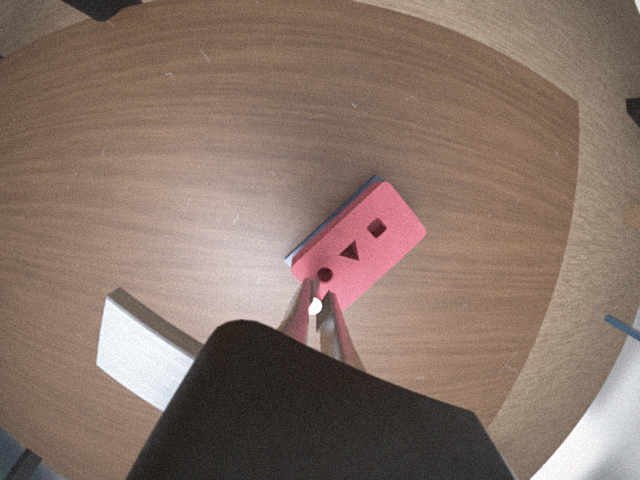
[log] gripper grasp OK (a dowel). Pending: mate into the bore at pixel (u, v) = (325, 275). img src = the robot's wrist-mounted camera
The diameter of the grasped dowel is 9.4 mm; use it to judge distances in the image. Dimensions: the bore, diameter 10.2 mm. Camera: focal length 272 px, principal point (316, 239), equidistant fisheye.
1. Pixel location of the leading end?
(312, 283)
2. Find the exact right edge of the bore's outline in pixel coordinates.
(332, 273)
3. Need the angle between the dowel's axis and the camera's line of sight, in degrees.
22°
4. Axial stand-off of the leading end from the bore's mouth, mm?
1.7 mm
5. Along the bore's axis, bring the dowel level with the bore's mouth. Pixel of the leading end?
(312, 282)
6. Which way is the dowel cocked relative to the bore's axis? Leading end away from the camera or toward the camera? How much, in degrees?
away, 1°
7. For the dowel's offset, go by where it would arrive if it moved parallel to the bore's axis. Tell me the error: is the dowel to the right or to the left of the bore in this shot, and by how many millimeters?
To the left, 8.9 millimeters
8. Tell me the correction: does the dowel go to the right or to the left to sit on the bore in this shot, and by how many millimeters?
To the right, 8.9 millimeters
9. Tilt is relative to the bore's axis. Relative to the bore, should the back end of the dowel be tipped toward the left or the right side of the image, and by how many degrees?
Toward the right side, 3 degrees
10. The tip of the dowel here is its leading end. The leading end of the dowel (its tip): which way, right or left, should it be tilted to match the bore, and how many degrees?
Left, 3°
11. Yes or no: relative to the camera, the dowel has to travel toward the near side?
Yes
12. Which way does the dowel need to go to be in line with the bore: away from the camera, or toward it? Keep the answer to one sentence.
It needs to go toward the camera.
